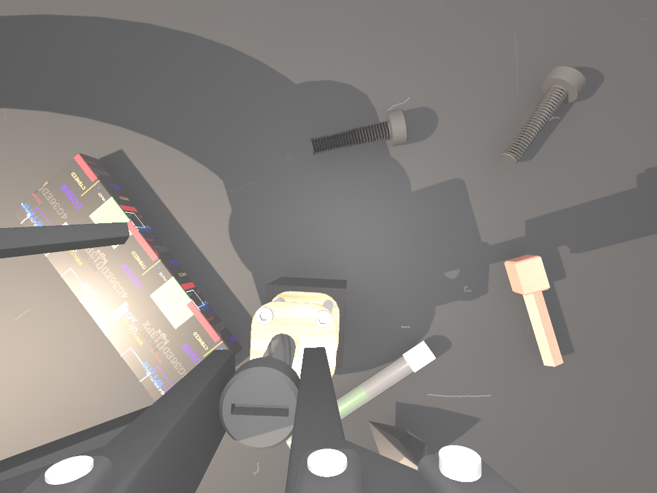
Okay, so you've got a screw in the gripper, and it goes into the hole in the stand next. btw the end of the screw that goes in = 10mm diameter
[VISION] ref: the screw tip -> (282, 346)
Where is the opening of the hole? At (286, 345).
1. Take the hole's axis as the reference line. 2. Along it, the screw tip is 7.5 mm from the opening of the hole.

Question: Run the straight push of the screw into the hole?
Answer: Not yet. Swing the screw's tail end 5° to the left, pivoting on its tip. Move the screw 1.7 mm toward the bottom of the picture. Then push it straight in.
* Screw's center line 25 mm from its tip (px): (274, 369)
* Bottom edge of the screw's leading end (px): (282, 359)
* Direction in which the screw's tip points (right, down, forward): [-0.01, -0.01, 1.00]
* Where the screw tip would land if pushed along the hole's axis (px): (286, 341)
